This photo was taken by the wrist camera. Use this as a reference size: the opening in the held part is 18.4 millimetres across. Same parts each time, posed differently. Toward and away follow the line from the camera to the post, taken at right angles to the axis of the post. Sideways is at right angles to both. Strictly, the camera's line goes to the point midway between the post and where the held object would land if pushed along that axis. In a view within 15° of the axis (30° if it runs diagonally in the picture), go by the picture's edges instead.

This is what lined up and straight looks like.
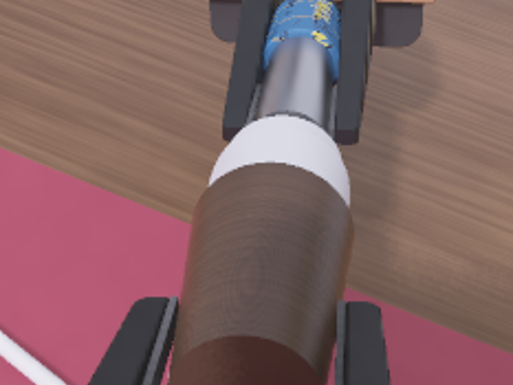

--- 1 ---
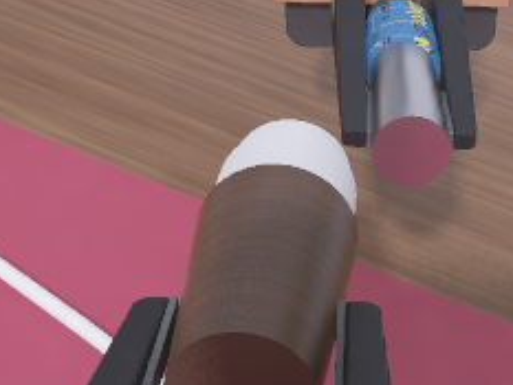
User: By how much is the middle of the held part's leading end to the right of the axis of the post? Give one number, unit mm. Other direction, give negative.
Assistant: -26.2

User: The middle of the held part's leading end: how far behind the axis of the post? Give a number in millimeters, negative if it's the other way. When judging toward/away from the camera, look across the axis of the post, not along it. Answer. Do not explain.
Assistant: -0.9

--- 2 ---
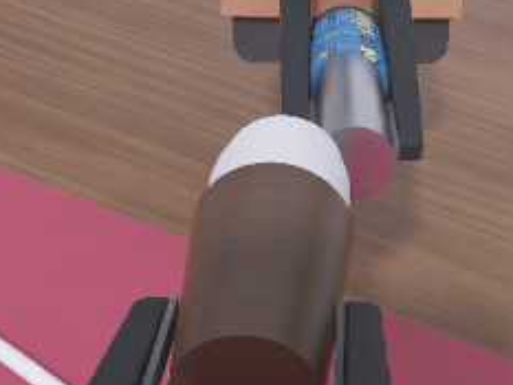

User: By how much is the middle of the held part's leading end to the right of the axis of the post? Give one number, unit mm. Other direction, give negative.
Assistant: -15.1

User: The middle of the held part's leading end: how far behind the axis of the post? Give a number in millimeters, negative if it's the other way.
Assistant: -0.3

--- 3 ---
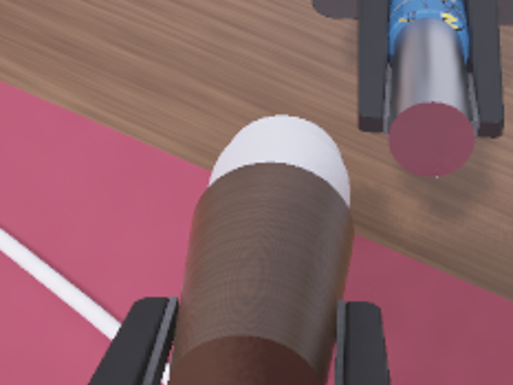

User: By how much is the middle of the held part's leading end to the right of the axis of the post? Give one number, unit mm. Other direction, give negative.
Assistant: -30.2

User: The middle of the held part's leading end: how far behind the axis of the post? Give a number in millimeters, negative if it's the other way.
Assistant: +10.3

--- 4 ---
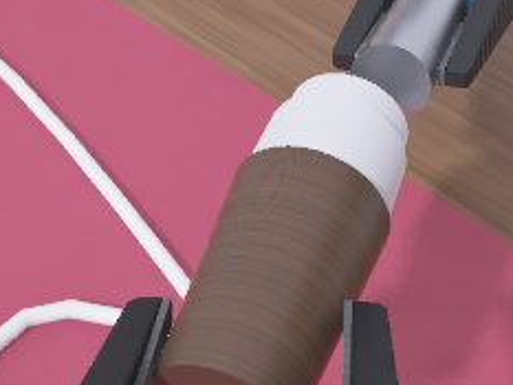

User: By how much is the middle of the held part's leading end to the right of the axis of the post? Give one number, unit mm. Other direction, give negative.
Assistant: -3.2

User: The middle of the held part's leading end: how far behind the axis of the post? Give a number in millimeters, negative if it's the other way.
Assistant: +5.3

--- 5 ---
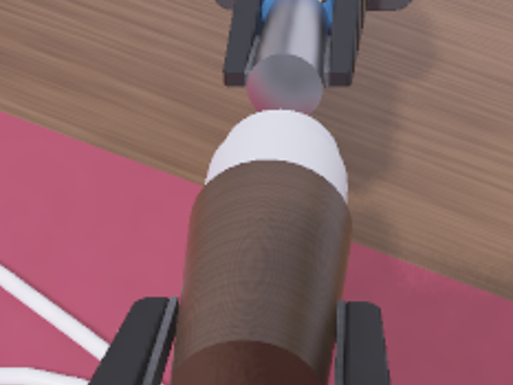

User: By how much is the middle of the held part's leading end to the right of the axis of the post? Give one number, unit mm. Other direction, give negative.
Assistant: +2.0

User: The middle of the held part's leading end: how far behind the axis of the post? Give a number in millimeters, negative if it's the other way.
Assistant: +4.7

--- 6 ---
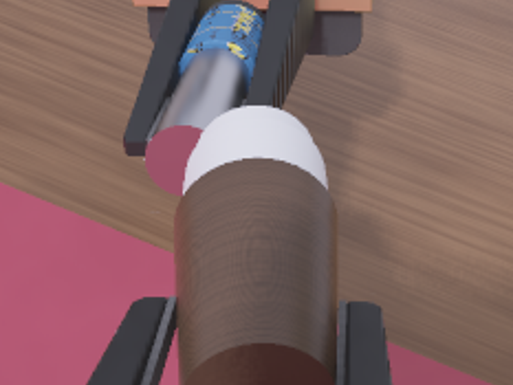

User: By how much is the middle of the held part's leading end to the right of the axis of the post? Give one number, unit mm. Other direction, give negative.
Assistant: +14.1

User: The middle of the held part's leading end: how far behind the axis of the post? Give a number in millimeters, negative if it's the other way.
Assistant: -10.0

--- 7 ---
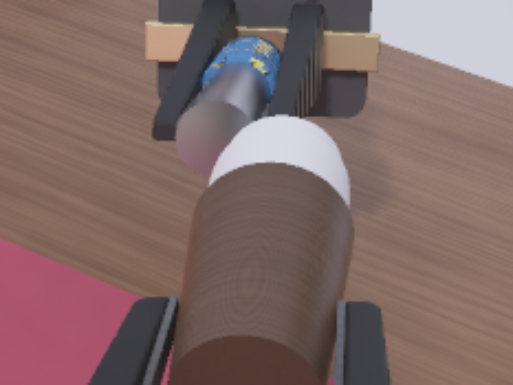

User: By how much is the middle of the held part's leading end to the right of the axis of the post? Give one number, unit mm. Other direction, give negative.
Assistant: +16.0
